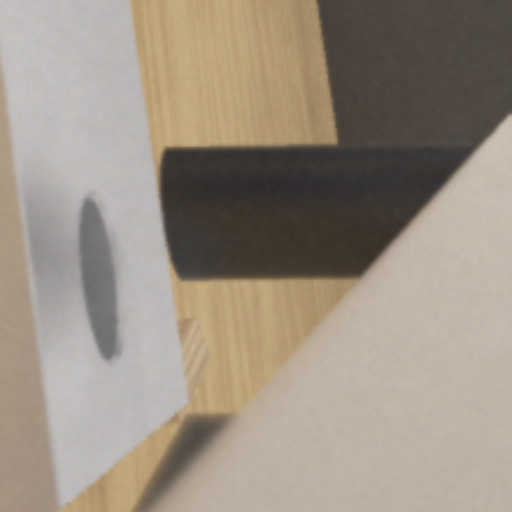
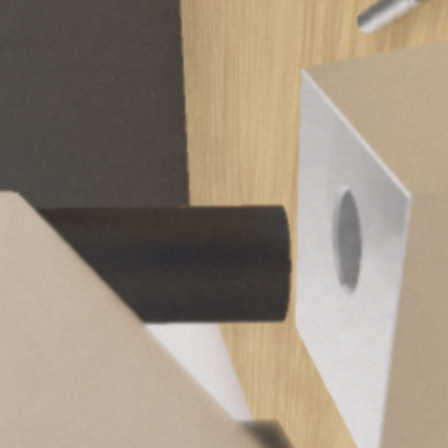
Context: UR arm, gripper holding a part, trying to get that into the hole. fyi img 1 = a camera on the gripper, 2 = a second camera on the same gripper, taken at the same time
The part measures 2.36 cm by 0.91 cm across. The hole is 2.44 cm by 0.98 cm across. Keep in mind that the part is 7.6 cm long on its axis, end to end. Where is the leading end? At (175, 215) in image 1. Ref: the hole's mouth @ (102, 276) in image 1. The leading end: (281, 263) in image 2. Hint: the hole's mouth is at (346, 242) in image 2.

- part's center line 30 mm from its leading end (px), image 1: (369, 212)
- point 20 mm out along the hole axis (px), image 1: (232, 249)
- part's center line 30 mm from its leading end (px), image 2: (129, 265)
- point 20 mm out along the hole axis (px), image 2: (239, 260)
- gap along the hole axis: 10.7 mm
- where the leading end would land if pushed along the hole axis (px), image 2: (336, 254)
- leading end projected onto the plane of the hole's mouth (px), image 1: (108, 229)
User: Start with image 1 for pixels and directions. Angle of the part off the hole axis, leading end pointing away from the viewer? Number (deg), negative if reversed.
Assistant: -3
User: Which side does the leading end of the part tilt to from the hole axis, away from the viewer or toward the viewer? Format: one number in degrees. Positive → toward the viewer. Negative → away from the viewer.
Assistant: 3
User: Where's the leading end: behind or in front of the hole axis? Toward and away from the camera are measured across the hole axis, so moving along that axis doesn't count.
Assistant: behind
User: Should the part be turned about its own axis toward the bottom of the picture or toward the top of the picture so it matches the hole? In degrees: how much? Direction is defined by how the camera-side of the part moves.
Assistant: up, 26°
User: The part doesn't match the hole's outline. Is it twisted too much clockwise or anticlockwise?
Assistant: anticlockwise
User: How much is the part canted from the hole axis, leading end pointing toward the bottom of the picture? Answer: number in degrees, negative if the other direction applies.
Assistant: -11
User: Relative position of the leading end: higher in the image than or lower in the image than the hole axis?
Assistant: higher
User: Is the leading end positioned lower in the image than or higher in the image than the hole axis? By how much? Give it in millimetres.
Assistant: higher, 6.8 mm
